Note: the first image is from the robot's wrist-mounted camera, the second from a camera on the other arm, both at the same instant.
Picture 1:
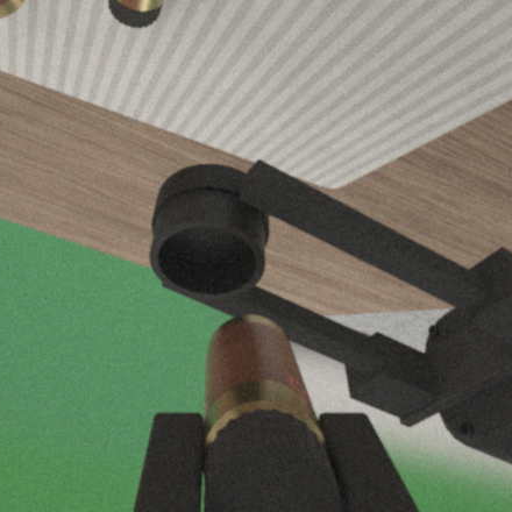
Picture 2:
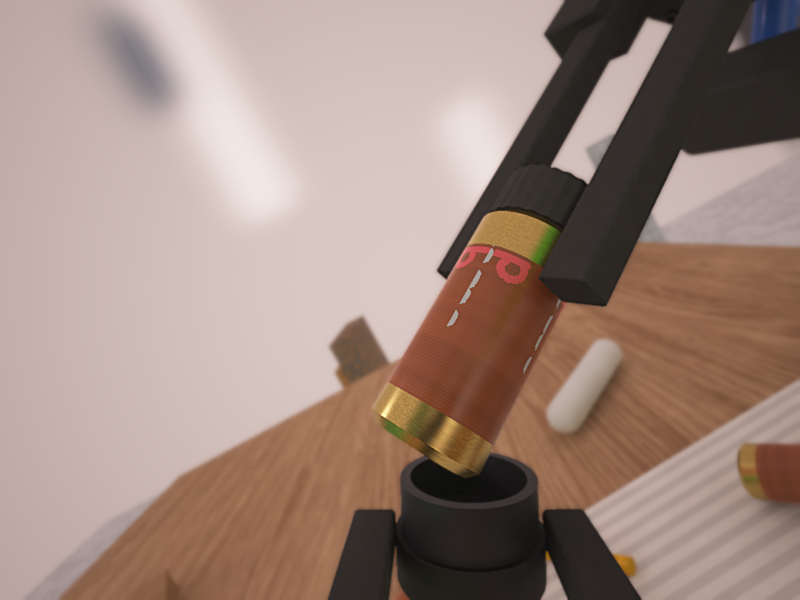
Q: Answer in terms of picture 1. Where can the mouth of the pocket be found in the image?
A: [206, 262]

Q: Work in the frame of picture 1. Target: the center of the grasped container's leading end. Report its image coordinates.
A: [249, 354]

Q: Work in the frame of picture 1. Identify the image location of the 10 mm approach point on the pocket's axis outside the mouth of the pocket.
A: [204, 289]

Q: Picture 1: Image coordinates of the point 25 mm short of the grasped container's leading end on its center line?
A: [255, 395]

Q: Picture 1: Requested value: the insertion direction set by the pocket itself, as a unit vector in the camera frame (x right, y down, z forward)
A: [0.09, -0.59, 0.80]

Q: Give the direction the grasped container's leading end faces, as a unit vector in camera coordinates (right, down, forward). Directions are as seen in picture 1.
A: [0.04, -0.02, 1.00]

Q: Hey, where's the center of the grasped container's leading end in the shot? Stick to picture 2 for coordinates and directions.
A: [419, 448]

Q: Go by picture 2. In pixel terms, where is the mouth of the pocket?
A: [467, 475]

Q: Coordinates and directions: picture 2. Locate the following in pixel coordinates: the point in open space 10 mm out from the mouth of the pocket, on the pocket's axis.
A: [466, 436]

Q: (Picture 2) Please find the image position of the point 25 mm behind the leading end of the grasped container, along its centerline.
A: [475, 345]

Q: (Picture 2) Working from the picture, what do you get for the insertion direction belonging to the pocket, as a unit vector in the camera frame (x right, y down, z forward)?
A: [0.03, 1.00, 0.00]

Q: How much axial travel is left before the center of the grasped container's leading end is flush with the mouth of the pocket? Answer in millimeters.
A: 15.7 mm

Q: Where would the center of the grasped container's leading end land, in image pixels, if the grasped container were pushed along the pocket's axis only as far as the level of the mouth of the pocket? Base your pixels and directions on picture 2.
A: [421, 523]

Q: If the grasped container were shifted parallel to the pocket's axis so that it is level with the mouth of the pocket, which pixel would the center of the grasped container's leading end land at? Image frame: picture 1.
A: [249, 311]

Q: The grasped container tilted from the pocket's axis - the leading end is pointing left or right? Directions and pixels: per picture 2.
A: Left

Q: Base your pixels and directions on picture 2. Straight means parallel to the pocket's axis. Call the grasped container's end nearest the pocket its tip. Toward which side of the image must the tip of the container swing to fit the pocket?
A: Right

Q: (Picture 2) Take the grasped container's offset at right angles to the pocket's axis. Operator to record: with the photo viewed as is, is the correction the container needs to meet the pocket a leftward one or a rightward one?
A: Rightward

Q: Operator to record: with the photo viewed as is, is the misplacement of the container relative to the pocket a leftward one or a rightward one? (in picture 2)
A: Leftward

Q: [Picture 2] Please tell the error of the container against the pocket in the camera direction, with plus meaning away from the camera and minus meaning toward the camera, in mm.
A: -23.9 mm

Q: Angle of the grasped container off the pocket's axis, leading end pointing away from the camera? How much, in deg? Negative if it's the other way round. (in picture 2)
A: -19

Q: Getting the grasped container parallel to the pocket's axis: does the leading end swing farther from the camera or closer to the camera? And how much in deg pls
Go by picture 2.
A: 19° farther

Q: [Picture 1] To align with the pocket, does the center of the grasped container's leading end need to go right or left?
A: Left
